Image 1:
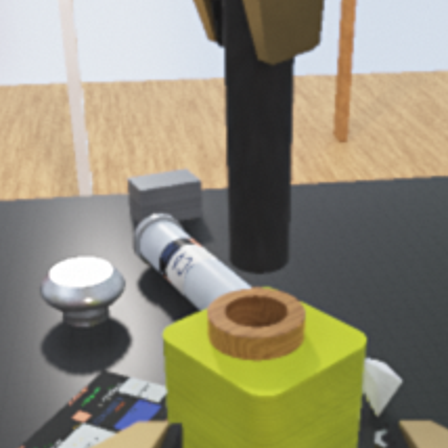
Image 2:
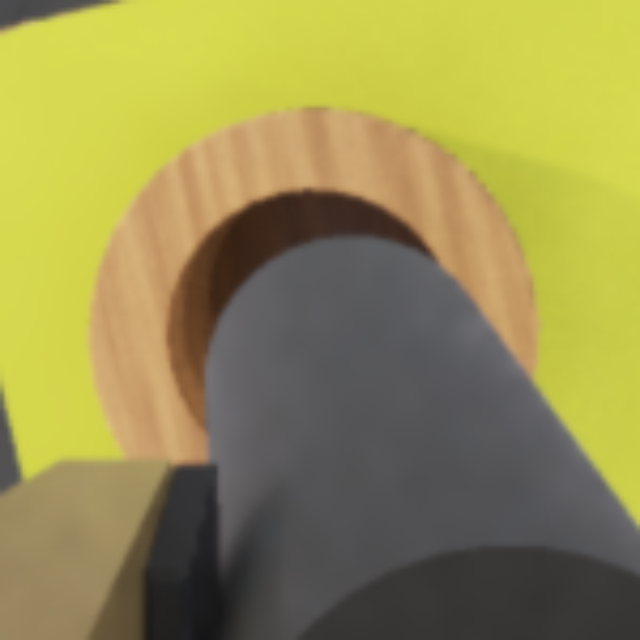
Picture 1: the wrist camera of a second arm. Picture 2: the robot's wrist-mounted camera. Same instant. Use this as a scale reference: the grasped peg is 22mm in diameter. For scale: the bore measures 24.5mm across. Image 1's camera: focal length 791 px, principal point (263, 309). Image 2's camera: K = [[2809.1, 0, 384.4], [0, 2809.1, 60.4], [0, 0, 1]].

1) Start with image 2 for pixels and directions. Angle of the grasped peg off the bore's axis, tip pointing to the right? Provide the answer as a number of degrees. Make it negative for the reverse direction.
-5
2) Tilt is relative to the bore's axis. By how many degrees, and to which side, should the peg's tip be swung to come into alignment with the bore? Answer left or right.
5 degrees, right
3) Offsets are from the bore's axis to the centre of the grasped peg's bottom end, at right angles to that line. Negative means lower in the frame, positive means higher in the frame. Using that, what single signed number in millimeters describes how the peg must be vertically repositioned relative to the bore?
+1.3 mm
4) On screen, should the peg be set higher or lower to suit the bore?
higher
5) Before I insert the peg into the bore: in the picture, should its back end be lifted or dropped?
Lifted
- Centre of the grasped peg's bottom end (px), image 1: (259, 257)
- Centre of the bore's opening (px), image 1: (256, 310)
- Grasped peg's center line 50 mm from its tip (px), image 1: (259, 127)
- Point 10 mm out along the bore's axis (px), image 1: (256, 287)
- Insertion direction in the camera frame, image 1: [-0.01, 0.87, 0.50]
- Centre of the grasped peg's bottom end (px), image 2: (351, 382)
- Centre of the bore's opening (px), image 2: (312, 334)
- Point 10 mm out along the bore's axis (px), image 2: (307, 346)
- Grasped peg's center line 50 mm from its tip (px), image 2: (402, 528)
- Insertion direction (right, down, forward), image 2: [0.02, 0.01, 1.00]
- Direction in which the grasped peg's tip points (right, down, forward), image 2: [-0.07, -0.05, 1.00]
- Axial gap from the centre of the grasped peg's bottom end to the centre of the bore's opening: 0.0249 m
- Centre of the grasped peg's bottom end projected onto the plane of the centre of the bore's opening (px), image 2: (360, 350)
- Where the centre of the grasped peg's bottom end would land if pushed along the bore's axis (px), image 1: (258, 316)
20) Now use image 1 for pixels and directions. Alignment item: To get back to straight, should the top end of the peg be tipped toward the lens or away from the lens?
The top end should be tipped 6° away from the lens.
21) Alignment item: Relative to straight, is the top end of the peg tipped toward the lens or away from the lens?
The top end is tipped 6° toward the lens.
